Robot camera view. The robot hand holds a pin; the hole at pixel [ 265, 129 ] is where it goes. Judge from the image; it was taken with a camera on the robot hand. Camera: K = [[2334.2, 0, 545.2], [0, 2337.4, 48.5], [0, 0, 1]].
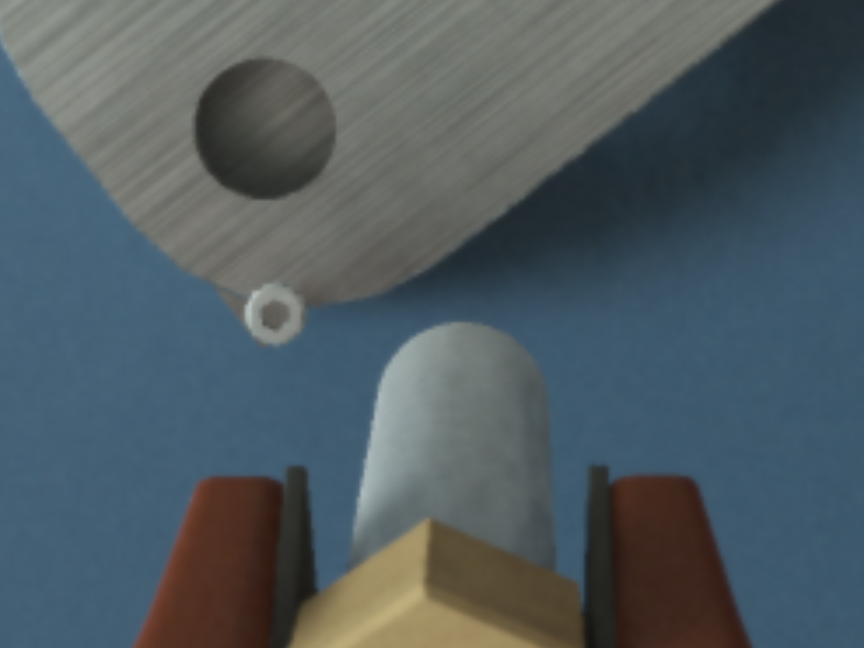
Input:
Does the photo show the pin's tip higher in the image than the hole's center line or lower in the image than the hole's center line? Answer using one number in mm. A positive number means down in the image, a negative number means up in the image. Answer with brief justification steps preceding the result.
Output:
Tip at (462, 404), hole at (265, 129)
Gap along the axis ≈ 42.3 mm
Pushed straight in, it lands at (457, 304)
Its miss has a component of 176.4 px down in the image
Scale that way ≈ 10.99 px/mm
Offset = 176.4 / 10.99 = 16.1 mm
Answer: 16.1
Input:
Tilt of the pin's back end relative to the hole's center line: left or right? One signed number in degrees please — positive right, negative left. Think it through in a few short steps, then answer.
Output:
Tip at (462, 404)
30 mm back along its center line: (452, 559)
If it were straight, that would be at (468, 512)
The difference has a component of 15.6 px left
At about 16.66 px/mm, that's 15.6 / 16.66 = 0.9 mm
Its back end leans asin(0.9 / 30) = 2° that way, so its tip points right
Answer: -2
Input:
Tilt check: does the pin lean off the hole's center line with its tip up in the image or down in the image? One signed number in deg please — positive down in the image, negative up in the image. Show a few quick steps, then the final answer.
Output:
Tip at (462, 404)
30 mm back along its center line: (452, 559)
If it were straight, that would be at (468, 512)
The difference has a component of 47.0 px down in the image
At about 16.42 px/mm, that's 47.0 / 16.42 = 2.9 mm
Its back end leans asin(2.9 / 30) = 6° that way, so its tip points up in the image
Answer: -6
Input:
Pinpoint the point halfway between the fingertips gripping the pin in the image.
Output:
(450, 557)
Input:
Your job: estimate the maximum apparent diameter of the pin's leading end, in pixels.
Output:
170 px
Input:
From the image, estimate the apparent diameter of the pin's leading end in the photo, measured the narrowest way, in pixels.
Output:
162 px
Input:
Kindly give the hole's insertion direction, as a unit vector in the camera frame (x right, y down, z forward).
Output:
[-0.05, -0.06, 1.00]
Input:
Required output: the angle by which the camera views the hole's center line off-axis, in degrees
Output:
7°
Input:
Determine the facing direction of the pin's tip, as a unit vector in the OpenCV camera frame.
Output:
[-0.02, -0.16, 0.99]
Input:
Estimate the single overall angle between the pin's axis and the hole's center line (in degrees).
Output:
6°
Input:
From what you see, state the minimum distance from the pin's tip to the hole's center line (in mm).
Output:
23.6 mm
